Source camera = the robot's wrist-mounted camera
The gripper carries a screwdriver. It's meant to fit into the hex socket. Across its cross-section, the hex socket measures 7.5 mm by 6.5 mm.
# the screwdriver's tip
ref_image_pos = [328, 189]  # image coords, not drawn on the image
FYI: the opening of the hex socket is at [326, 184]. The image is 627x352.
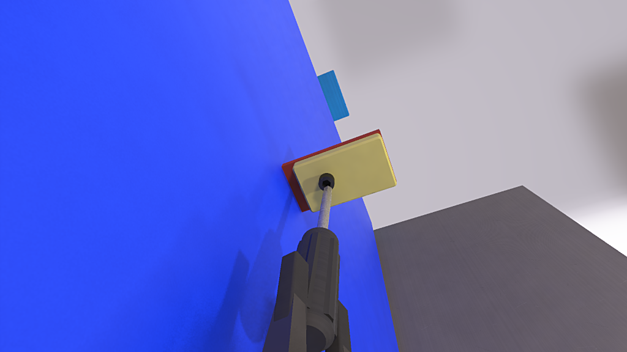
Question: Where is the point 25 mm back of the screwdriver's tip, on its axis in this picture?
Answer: [325, 203]
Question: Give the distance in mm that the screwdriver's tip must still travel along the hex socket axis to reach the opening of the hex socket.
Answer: 2.3 mm
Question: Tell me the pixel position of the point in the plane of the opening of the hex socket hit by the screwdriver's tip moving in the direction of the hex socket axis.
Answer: [328, 188]
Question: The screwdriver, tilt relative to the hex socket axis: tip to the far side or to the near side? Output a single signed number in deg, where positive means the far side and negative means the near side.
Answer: -1
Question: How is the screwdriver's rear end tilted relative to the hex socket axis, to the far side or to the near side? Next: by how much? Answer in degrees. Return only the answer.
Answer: Far side, 1°
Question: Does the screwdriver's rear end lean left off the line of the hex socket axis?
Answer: Yes
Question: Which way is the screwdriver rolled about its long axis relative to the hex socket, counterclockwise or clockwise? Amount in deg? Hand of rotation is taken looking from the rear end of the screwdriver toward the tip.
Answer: Can't tell exactly from this view: probably between 5° counterclockwise and 35° counterclockwise. A closer look or another angle would help.
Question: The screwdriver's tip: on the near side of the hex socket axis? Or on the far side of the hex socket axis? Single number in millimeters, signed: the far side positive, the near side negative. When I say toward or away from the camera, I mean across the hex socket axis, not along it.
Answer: 3.6
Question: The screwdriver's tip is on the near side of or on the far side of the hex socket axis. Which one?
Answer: Far side
